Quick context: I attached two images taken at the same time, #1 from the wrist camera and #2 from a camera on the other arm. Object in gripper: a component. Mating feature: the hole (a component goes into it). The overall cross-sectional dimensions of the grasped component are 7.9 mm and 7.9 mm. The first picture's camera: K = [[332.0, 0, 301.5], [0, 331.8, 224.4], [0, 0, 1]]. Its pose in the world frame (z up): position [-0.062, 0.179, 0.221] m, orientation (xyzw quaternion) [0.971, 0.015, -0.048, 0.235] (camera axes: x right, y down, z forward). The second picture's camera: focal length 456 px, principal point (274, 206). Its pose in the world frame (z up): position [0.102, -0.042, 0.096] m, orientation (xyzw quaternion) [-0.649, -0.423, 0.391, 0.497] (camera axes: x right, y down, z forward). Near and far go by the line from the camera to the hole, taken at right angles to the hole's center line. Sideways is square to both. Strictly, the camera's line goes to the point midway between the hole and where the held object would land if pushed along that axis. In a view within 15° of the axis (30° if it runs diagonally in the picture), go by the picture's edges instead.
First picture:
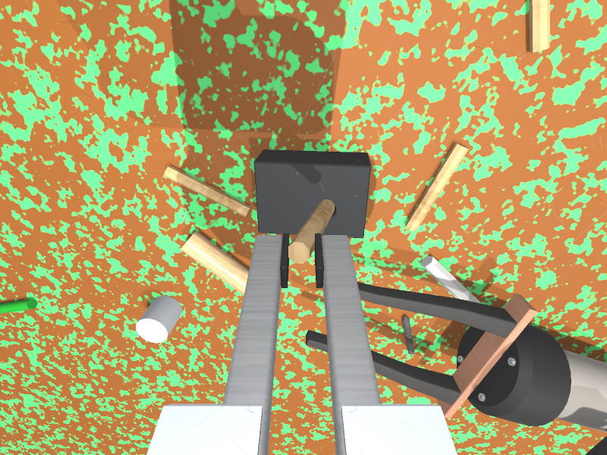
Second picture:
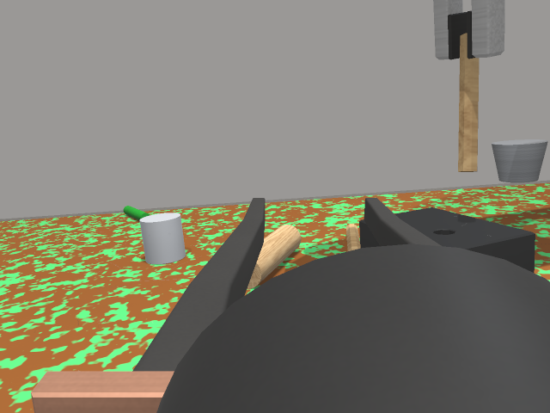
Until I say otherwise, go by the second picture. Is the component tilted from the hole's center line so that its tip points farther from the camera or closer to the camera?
closer

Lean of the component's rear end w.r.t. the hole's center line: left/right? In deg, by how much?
1° right

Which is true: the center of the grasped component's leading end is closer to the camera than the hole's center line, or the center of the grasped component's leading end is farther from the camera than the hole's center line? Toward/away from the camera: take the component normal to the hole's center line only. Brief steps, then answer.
The second picture: tip at (467, 171), hole at (444, 231)
The first picture: tip at (326, 207), hole at (328, 210)
Let g be the gap along the axis, d the offset away from the second picture's camera, and s the offset to the right in the second picture
s ≈ 10.2 mm
In the second picture it looks 27.4 mm out along the axis: 0.96 g + 0.27 d - 0.01 s = 27.4
In the first picture it looks -0.8 mm across the axis (right is positive): -0.77 d + 0.63 s = -0.8
Solving: g = 26.0 mm, d = 9.4 mm
Answer: farther

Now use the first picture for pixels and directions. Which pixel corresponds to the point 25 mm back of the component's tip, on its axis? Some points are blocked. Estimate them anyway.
(317, 221)

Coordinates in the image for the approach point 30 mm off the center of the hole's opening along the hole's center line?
(326, 234)

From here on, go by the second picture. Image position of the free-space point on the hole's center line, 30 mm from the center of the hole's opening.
(443, 166)

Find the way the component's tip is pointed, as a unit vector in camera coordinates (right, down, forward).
[0.00, 1.00, 0.02]

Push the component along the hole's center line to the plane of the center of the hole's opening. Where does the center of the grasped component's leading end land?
(467, 226)

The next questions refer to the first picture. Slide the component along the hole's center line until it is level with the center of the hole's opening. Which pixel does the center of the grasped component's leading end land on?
(328, 189)

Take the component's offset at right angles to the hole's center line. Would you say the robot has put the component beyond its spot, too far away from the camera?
No

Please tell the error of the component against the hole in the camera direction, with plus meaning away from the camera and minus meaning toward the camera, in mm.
-13.9 mm
